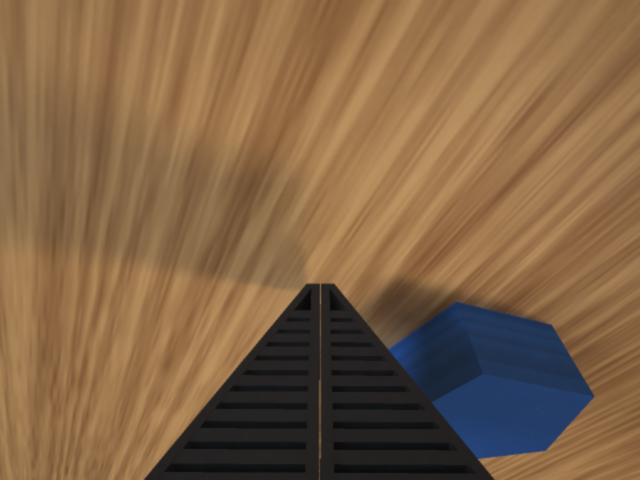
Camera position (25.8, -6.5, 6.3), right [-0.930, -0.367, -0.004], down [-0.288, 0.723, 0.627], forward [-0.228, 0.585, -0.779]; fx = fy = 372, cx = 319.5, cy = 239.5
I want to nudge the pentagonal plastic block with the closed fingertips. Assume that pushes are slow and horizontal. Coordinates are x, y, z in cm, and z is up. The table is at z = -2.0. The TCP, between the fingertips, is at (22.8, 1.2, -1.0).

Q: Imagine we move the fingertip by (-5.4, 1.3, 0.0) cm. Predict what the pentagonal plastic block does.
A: It slides along with almost no turn.

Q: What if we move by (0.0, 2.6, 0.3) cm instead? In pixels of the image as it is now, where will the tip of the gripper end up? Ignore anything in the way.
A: (290, 360)

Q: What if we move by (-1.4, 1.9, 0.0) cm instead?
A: (338, 349)

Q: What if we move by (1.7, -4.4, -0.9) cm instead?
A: (321, 137)
